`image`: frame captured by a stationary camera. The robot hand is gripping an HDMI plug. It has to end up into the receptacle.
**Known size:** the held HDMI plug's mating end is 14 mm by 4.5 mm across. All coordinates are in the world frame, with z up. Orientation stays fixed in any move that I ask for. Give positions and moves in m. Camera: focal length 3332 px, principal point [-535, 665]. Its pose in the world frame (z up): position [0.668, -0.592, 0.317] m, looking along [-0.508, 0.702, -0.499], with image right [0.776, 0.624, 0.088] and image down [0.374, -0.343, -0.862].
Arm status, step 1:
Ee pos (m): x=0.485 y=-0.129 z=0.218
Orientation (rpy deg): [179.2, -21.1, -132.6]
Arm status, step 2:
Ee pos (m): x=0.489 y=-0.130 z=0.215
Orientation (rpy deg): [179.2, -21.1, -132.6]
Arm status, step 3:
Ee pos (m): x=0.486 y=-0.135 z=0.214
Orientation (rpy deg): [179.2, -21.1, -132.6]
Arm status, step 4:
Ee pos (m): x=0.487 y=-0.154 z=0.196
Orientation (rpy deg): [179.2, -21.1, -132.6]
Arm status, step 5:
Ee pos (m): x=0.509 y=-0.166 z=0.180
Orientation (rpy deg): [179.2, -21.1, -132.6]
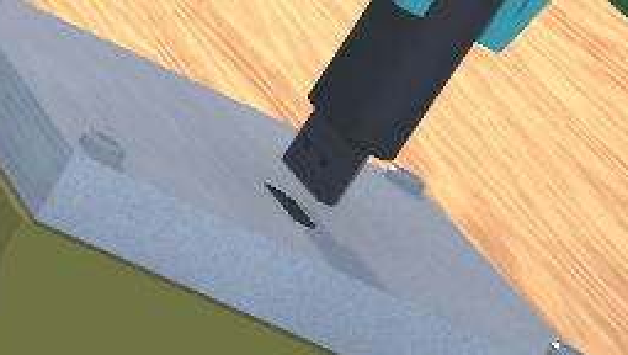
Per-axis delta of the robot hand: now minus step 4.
x=0.022 y=-0.012 z=-0.016
